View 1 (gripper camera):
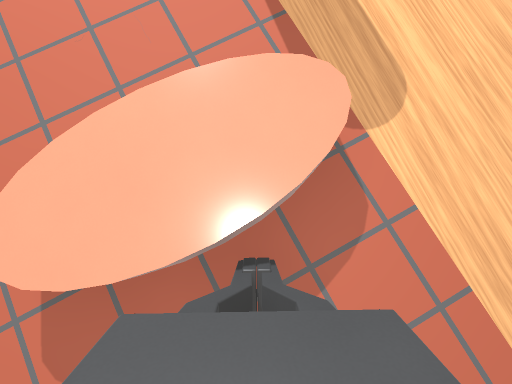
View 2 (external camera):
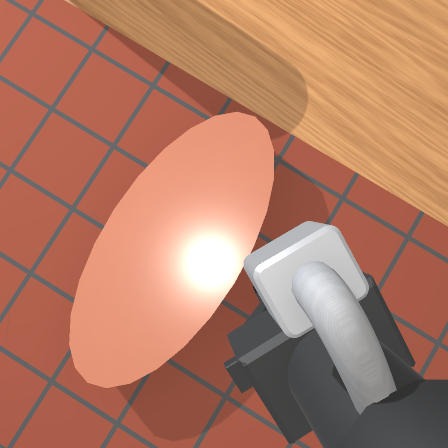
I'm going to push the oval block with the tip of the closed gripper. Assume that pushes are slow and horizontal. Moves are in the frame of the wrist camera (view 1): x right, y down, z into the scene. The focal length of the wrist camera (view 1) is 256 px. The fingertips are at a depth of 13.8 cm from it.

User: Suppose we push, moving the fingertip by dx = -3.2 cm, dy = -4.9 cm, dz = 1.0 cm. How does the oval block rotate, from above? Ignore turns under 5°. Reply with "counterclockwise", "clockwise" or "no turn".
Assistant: no turn

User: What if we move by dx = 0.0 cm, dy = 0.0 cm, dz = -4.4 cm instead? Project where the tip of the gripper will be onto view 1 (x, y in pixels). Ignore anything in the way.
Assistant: [257, 322]
